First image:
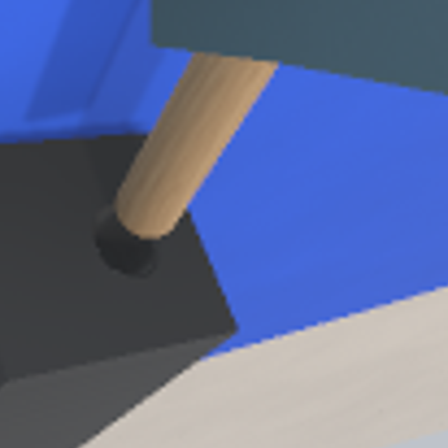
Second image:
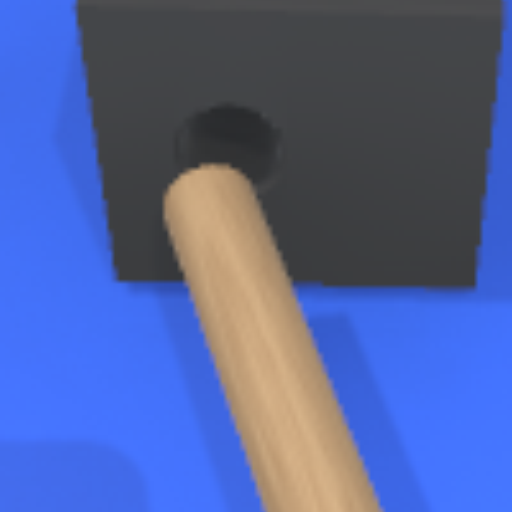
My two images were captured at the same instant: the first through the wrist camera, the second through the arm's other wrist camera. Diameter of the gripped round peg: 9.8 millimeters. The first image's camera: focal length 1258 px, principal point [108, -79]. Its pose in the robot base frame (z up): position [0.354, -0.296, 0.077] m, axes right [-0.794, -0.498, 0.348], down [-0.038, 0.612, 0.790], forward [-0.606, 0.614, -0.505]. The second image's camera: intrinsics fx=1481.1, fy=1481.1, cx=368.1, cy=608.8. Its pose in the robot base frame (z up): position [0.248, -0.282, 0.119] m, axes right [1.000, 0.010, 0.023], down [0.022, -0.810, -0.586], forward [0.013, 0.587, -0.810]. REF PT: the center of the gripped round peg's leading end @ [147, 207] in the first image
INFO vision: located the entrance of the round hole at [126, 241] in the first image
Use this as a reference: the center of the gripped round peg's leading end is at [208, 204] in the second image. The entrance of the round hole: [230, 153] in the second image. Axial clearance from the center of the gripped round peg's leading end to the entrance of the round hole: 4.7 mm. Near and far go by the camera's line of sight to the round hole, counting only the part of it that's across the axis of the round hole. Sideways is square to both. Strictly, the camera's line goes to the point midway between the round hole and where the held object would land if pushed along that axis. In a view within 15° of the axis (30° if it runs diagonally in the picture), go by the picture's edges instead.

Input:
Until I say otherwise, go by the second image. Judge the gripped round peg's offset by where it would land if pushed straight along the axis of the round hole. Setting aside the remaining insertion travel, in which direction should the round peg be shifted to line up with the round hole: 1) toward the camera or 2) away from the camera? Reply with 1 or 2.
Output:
1

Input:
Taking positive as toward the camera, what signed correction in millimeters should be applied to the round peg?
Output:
+3.3 mm

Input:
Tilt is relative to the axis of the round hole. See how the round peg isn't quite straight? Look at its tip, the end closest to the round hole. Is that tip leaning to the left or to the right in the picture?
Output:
Left

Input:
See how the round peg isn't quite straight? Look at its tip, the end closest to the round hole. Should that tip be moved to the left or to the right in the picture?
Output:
Right

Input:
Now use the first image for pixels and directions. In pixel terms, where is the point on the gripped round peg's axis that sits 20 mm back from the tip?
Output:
[183, 146]

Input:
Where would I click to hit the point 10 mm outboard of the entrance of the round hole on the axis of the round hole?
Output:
[161, 210]

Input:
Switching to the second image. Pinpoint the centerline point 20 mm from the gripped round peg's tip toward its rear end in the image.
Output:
[256, 332]

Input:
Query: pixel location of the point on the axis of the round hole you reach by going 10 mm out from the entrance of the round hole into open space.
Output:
[224, 214]

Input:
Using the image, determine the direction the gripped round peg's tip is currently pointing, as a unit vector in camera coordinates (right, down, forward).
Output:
[-0.29, -0.78, 0.55]

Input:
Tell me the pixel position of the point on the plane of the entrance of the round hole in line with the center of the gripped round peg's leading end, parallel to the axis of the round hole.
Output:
[211, 175]

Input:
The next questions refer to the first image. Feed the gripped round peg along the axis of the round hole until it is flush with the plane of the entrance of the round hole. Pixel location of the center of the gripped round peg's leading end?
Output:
[131, 221]
